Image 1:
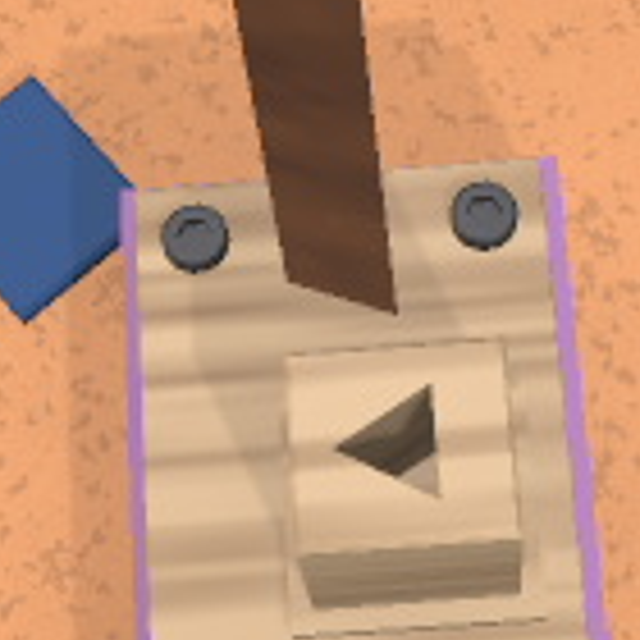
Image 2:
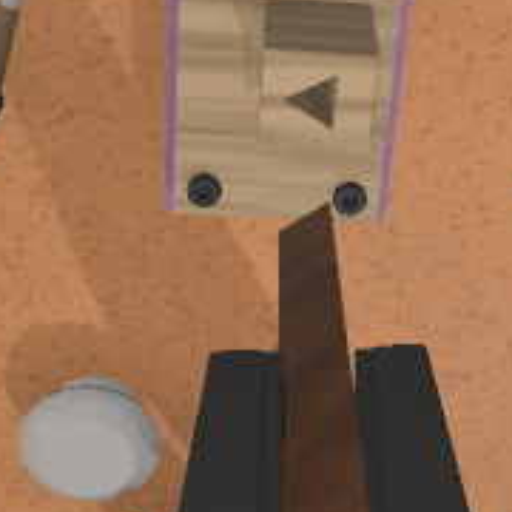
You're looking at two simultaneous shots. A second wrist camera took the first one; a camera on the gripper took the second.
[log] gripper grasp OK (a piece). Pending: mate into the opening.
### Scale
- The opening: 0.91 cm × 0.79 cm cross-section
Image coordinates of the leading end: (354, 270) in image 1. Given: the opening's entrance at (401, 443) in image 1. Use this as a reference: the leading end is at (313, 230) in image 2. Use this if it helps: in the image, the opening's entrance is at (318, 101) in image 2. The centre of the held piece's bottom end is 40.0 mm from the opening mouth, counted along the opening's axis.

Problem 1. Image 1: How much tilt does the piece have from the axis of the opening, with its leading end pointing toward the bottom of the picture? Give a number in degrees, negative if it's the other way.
11
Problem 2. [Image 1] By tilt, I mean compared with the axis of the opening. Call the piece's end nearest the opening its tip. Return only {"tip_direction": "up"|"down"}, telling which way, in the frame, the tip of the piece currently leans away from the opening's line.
{"tip_direction": "down"}
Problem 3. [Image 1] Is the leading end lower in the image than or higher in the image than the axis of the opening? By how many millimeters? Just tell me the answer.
Higher, 0.8 mm
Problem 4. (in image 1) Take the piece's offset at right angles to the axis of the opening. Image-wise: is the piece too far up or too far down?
Too far up
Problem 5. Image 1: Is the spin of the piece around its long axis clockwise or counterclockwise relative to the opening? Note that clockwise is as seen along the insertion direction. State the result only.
Counterclockwise
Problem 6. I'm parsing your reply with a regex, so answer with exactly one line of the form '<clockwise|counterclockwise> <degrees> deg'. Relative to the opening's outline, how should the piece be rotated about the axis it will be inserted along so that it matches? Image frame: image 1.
clockwise 6 deg
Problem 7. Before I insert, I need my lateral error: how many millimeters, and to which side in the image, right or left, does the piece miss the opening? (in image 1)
1.6 mm, left
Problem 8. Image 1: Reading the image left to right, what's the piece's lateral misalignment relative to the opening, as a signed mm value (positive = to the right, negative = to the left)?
-1.6 mm
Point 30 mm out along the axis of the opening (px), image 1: (386, 328)
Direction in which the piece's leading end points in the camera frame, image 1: [0.08, 0.55, 0.83]
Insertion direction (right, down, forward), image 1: [0.06, 0.38, 0.92]
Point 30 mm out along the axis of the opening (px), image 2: (323, 197)
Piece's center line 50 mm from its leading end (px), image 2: (328, 422)
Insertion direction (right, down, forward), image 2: [-0.05, -0.48, 0.88]
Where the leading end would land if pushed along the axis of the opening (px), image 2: (308, 95)
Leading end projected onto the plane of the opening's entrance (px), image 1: (379, 433)
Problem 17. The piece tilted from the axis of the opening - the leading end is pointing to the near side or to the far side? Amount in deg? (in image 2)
Far side, 11 deg
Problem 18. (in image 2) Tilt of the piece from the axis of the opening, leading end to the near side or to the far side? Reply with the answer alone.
Far side
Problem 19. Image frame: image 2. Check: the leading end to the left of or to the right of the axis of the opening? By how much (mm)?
Left, 1.5 mm
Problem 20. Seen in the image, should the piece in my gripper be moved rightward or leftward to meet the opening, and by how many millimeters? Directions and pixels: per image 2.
Rightward, 1.5 mm
